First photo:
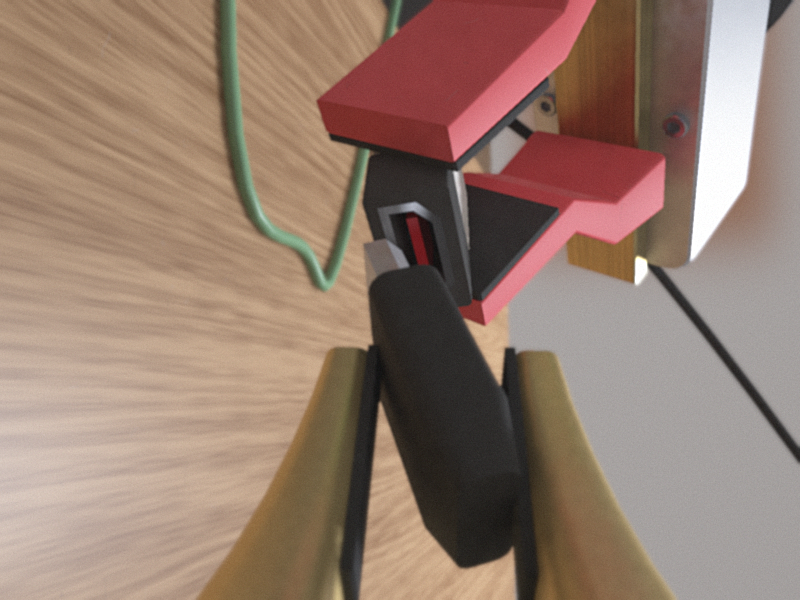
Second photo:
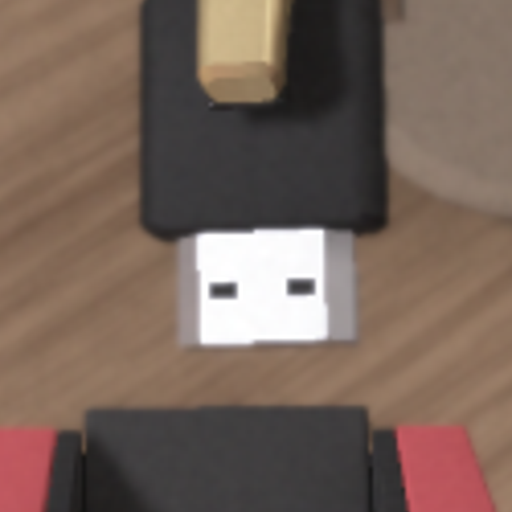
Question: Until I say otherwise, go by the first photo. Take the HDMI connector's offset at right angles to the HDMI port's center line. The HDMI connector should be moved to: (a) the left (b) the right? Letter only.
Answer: b

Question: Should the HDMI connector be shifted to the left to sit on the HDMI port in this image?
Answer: No

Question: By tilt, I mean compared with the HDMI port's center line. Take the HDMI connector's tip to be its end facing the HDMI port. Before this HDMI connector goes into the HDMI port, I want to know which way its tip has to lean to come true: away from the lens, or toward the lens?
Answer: Toward the lens

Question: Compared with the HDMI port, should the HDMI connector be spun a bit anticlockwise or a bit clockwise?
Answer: anticlockwise

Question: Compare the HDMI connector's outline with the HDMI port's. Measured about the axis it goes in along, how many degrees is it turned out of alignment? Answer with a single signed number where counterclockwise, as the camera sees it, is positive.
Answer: -11 degrees

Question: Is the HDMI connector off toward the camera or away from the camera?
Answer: toward the camera

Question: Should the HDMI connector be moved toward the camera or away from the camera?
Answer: away from the camera

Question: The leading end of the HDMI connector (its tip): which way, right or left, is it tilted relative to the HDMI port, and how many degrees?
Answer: Left, 18°
